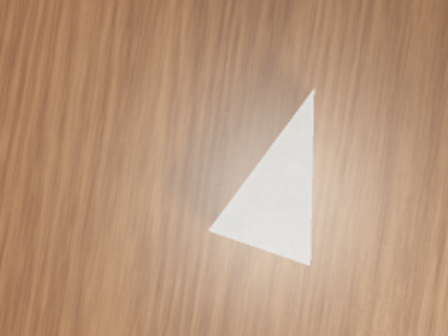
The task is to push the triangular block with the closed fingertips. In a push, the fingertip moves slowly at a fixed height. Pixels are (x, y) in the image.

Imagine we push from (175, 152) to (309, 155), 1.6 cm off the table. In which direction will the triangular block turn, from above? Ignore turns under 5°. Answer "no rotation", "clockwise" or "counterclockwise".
clockwise
